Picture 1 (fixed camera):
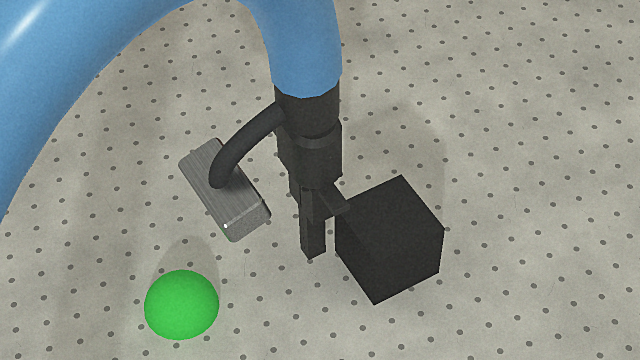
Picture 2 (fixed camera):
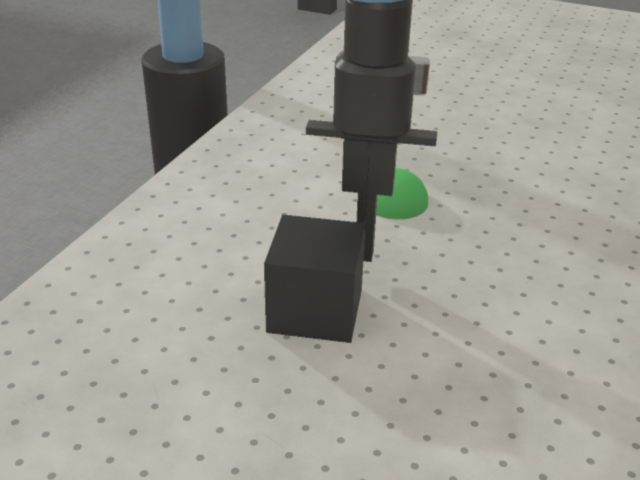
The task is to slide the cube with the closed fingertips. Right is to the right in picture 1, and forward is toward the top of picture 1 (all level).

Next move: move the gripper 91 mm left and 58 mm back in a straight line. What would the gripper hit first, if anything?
The dome
